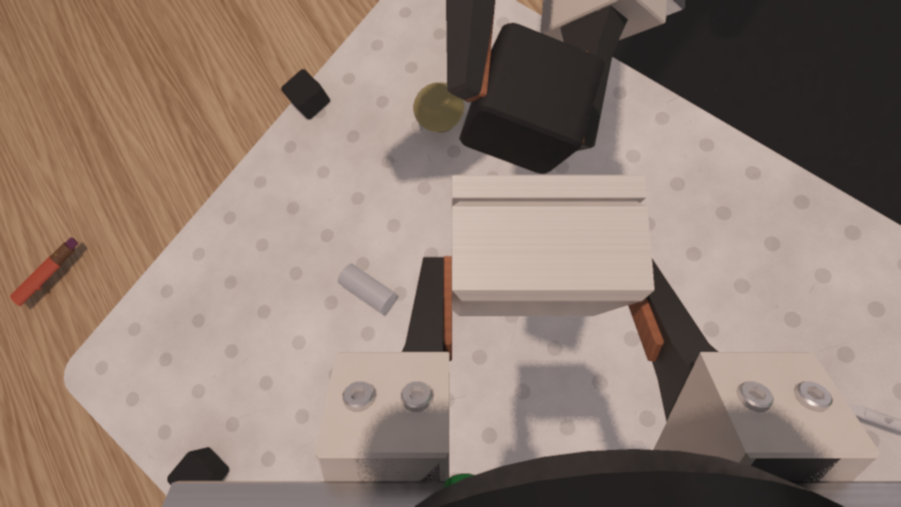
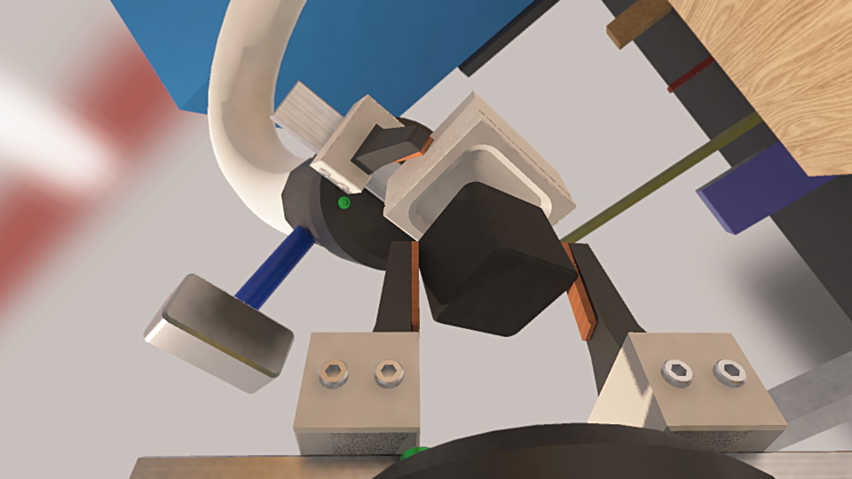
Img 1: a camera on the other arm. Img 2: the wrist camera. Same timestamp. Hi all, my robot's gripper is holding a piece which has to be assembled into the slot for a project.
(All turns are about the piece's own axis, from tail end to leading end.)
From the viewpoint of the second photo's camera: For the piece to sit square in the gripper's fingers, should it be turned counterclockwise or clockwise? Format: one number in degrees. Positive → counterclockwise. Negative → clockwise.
32

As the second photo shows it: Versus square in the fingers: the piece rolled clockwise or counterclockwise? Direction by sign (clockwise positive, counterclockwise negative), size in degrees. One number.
32

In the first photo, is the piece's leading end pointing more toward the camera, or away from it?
toward

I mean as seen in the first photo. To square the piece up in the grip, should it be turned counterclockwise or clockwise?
clockwise

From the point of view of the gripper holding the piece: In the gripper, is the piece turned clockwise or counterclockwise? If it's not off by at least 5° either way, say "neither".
clockwise
